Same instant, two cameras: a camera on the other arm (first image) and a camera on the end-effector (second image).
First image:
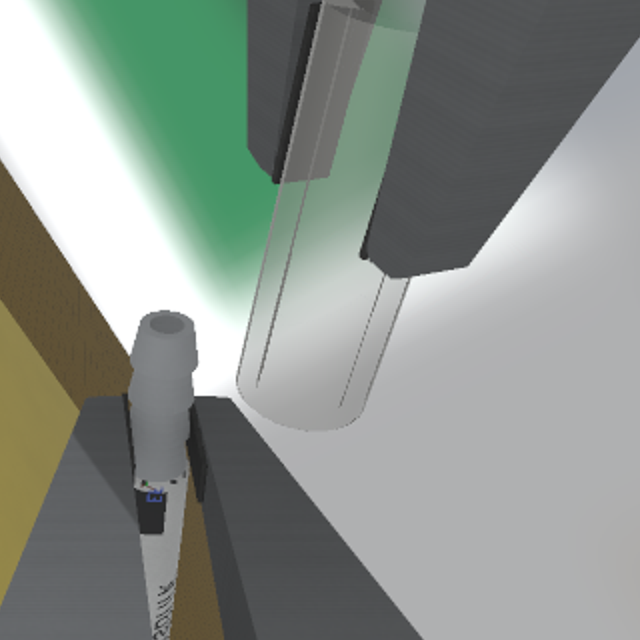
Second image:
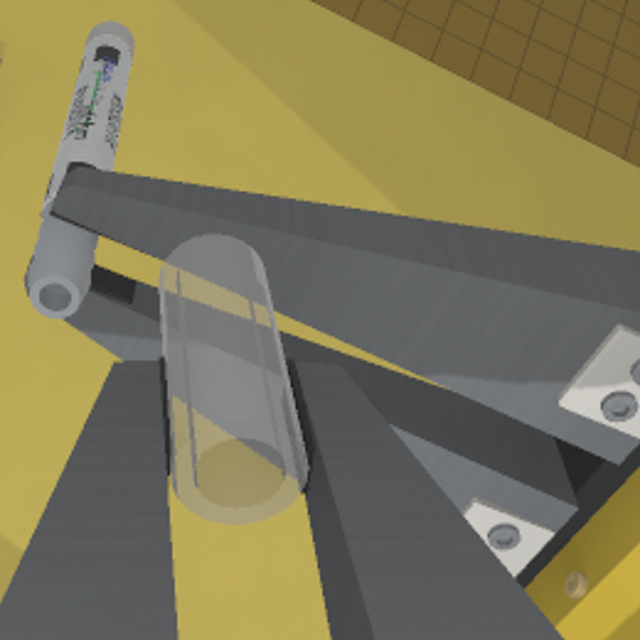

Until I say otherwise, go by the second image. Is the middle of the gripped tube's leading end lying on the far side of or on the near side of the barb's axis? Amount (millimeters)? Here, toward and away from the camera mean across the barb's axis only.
near side, 8.2 mm
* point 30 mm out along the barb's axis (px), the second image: (29, 412)
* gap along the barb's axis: 3.1 mm
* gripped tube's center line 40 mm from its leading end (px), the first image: (392, 73)
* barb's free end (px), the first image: (167, 324)
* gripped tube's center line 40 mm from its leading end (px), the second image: (234, 441)
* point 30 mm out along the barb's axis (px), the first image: (184, 123)
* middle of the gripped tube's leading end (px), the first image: (299, 390)

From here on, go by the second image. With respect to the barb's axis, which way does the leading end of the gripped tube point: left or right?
left

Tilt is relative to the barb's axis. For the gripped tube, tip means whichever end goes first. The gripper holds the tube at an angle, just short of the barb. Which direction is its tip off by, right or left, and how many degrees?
Left, 4 degrees
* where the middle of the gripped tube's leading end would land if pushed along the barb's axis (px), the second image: (211, 270)

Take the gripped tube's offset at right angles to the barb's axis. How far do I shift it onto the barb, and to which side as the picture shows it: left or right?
24.2 mm to the left

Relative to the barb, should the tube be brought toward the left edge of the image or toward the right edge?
It should be brought toward the left edge.
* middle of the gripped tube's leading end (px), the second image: (211, 280)
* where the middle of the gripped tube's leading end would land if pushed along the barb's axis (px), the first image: (295, 409)

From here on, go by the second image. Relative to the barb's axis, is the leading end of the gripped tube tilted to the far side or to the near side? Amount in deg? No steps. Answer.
far side, 2 degrees
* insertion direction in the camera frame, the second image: [0.07, -0.60, 0.80]
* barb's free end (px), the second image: (55, 297)

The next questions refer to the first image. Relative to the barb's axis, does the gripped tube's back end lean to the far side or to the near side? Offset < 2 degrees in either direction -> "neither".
near side
